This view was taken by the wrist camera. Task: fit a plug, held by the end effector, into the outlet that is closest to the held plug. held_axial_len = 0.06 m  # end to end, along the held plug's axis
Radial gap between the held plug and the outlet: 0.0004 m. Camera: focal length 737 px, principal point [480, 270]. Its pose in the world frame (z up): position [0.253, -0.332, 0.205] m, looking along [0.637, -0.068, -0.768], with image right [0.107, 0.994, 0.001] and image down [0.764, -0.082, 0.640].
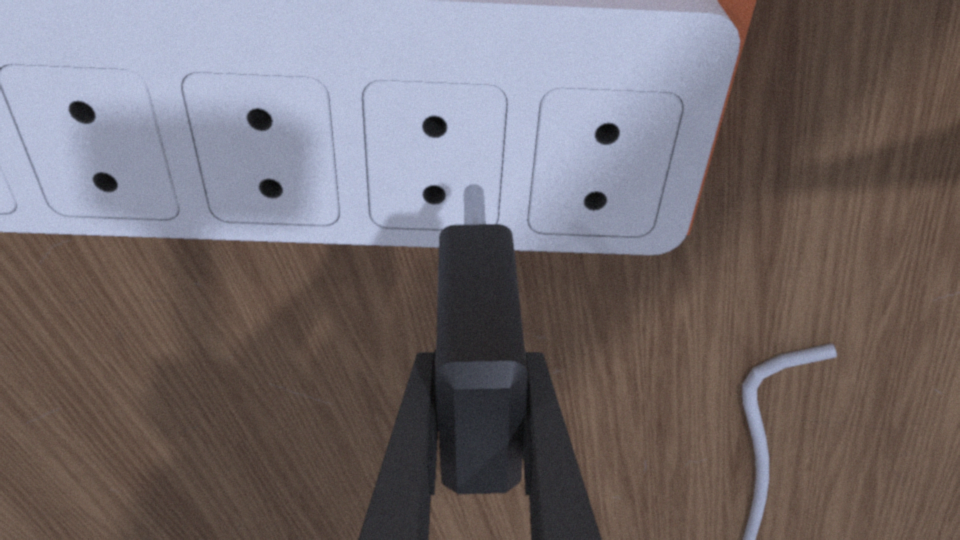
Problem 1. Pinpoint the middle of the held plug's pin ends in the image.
[474, 227]
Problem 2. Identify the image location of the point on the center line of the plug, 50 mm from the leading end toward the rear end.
[480, 397]
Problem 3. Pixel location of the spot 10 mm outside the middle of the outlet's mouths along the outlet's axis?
[432, 184]
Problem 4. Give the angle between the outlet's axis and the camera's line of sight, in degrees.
32°
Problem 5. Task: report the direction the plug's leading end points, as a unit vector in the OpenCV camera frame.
[-0.03, -0.62, 0.78]
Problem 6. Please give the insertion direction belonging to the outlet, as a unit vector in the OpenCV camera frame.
[0.00, -0.64, 0.77]
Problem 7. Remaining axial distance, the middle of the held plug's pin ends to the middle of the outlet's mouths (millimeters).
20 mm
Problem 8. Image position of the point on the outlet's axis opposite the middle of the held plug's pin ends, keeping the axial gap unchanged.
[430, 211]
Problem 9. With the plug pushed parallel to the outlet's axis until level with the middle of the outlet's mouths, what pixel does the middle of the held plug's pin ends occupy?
[474, 177]
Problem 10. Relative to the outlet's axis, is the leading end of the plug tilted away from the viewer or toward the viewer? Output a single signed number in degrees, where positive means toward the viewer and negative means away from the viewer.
-1
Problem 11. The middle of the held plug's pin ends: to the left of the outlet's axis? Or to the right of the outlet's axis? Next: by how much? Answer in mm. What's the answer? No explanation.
Right, 10 mm
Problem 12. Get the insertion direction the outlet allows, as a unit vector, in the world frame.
[0.00, 0.00, -1.00]
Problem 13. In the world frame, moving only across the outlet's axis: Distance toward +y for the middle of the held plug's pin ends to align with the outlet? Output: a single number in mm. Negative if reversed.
-9
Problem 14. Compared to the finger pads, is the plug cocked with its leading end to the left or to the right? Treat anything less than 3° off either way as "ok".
ok
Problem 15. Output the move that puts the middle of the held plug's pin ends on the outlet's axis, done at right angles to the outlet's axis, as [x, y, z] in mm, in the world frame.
[-5.5, -9.1, 0.0]
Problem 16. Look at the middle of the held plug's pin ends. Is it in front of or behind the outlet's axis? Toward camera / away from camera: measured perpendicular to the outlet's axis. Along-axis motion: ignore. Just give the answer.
Behind
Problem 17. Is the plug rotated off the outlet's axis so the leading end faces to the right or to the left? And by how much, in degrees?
Left, 1°
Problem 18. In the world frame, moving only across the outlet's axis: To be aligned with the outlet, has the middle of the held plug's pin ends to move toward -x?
Yes
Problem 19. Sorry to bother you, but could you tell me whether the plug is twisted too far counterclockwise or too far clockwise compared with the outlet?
Counterclockwise
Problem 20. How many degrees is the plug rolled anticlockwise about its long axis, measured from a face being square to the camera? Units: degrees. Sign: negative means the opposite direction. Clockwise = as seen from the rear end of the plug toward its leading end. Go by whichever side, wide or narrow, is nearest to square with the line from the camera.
-1
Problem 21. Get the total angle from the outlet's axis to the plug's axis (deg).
2°
